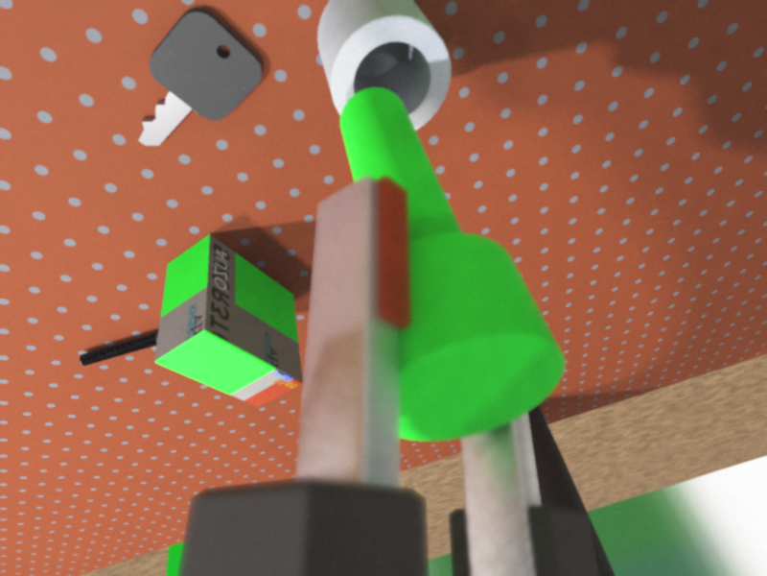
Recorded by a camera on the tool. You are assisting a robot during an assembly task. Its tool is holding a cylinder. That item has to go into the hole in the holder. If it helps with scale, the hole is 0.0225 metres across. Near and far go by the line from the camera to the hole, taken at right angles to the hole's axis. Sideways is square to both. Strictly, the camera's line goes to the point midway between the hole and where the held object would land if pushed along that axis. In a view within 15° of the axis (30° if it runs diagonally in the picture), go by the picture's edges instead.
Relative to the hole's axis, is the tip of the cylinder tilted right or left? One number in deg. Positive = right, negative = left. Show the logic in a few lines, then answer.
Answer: Tip at (373, 120)
50 mm back along its center line: (414, 238)
If it were straight, that would be at (419, 239)
The difference has a component of 3.6 px left
At about 4.79 px/mm, that's 3.6 / 4.79 = 0.8 mm
Its rear end leans asin(0.8 / 50) = 1° that way, so its tip points right
So: 1

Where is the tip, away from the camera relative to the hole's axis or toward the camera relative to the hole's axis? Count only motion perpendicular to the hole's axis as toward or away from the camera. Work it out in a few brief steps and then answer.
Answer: Tip at (373, 120), hole at (392, 83)
Gap along the axis ≈ 7.9 mm
Pushed straight in, it lands at (368, 106)
Its miss has a component of 9.7 px away from the camera
Scale that way ≈ 3.28 px/mm
Offset = 9.7 / 3.28 = 3.0 mm
So: away

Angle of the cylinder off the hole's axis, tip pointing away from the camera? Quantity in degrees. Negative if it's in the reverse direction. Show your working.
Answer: Tip at (373, 120)
50 mm back along its center line: (414, 238)
If it were straight, that would be at (419, 239)
The difference has a component of 2.5 px toward the camera
At about 3.39 px/mm, that's 2.5 / 3.39 = 0.7 mm
Its rear end leans asin(0.7 / 50) = 1° that way, so its tip points away from the camera
So: 1

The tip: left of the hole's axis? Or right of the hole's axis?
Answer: left

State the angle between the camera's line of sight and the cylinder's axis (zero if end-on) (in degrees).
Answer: 30

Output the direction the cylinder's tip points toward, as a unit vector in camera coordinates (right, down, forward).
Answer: [-0.19, -0.73, 0.66]

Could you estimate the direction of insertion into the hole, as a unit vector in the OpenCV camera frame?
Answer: [-0.21, -0.73, 0.65]
